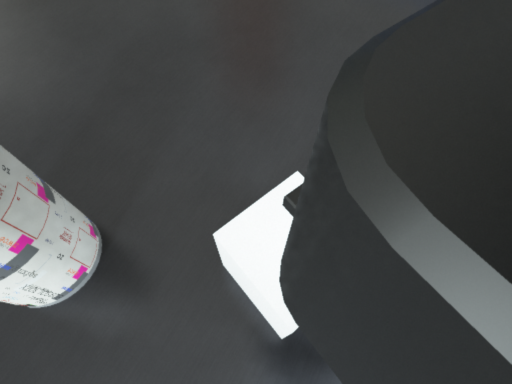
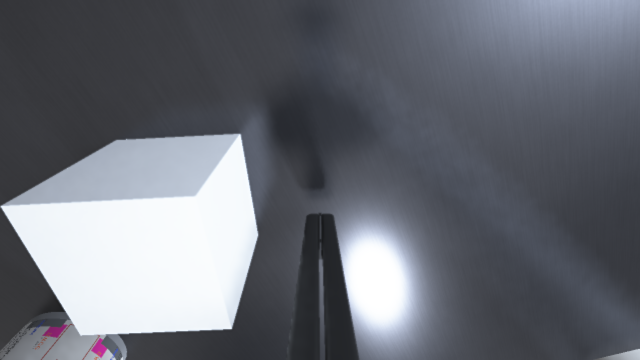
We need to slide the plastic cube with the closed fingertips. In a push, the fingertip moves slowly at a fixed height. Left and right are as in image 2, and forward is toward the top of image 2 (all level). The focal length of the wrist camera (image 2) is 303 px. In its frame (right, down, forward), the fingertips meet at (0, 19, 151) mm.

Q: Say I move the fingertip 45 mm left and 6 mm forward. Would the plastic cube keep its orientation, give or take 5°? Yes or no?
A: Yes

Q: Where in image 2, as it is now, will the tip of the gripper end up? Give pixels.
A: (227, 207)

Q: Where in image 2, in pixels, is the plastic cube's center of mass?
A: (168, 224)

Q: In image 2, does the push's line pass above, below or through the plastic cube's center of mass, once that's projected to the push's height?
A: Through it

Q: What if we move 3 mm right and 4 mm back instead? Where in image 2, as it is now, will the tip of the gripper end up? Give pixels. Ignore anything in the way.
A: (325, 224)
